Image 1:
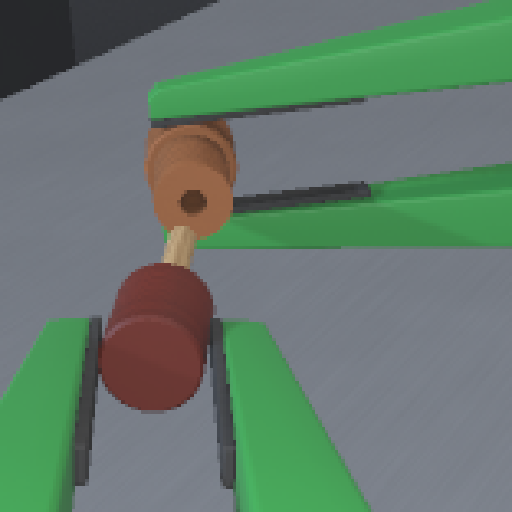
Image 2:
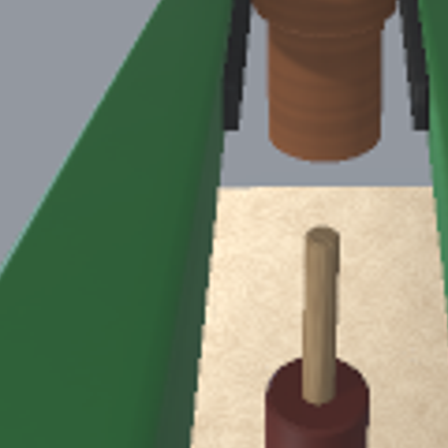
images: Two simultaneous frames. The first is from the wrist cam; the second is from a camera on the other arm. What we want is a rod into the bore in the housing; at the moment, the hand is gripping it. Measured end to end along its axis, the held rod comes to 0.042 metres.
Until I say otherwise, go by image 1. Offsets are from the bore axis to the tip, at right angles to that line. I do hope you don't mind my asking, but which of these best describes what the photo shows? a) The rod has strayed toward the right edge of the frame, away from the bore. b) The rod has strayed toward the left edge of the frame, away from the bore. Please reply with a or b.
b
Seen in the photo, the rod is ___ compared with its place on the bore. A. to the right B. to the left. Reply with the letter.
B
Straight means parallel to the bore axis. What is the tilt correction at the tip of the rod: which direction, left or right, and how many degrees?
Left, 6°
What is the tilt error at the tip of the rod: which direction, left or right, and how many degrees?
Right, 6°
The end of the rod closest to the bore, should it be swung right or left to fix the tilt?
It should be swung left.
